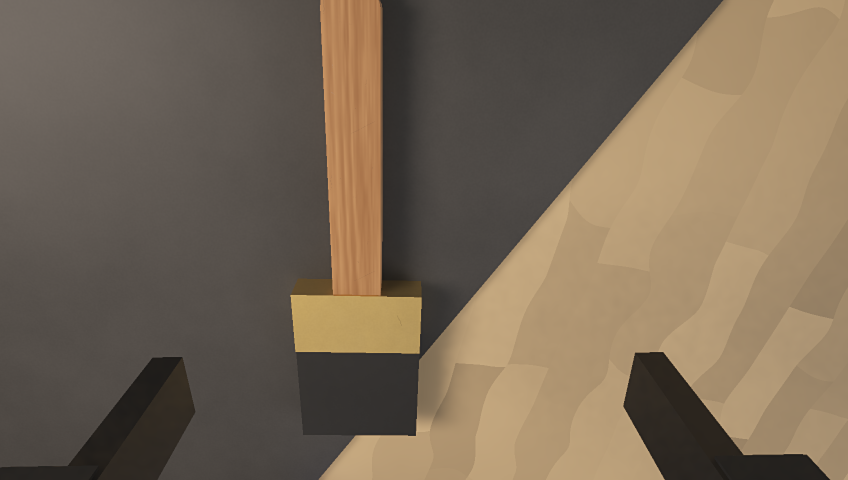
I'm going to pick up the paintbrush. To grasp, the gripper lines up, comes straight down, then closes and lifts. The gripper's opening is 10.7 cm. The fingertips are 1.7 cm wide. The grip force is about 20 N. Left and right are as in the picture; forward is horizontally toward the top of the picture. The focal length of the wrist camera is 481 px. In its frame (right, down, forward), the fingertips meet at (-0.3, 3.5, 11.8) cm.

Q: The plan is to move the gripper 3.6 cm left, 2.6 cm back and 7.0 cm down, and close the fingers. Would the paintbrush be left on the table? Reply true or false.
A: false
